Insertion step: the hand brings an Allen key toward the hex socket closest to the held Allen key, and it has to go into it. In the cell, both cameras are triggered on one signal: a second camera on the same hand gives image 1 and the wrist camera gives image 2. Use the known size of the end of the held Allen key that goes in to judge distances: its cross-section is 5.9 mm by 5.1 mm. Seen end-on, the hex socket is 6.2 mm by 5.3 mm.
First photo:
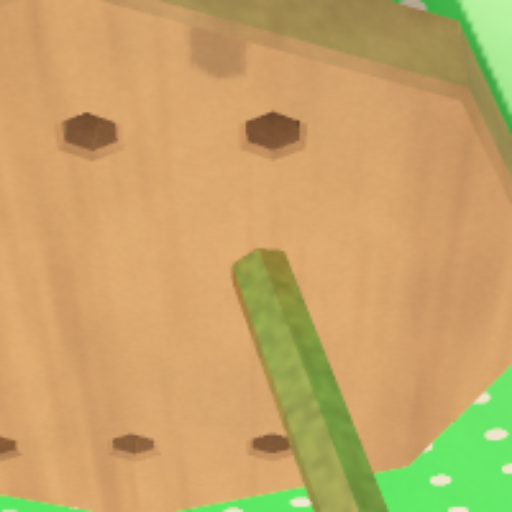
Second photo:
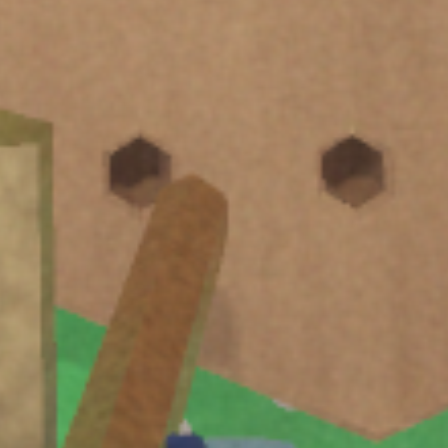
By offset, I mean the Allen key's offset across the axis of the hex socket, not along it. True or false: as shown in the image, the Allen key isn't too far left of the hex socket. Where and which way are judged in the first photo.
False
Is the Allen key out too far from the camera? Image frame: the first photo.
Yes
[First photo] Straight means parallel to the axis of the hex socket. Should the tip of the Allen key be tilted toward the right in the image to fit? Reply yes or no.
yes
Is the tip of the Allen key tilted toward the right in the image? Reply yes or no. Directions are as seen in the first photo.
no
